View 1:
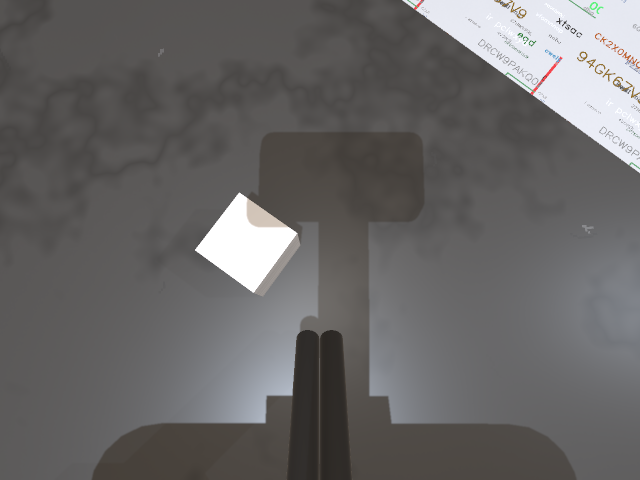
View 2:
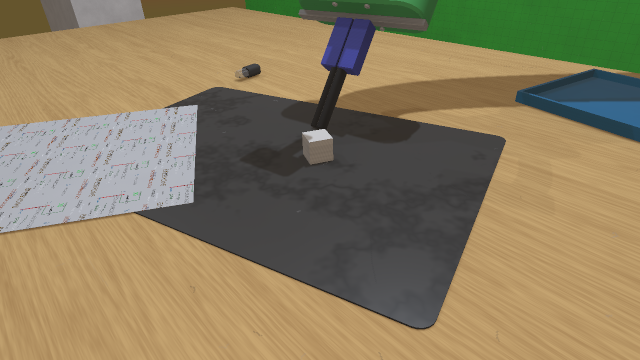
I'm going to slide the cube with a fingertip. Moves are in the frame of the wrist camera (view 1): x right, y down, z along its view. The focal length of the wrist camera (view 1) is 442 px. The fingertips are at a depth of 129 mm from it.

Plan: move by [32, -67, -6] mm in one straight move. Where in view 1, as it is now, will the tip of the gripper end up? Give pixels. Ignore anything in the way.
[435, 110]

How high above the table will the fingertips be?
29 mm

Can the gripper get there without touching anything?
Yes

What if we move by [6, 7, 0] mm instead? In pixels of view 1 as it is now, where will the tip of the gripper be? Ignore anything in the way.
[341, 369]
